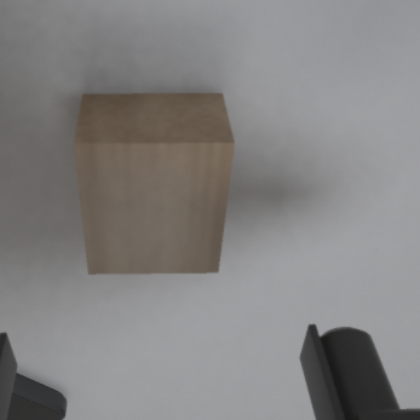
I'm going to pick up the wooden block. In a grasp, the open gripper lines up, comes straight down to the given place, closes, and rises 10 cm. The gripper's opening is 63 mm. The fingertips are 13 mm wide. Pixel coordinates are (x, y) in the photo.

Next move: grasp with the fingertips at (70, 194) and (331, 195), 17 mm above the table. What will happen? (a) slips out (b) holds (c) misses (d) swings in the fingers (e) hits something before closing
b
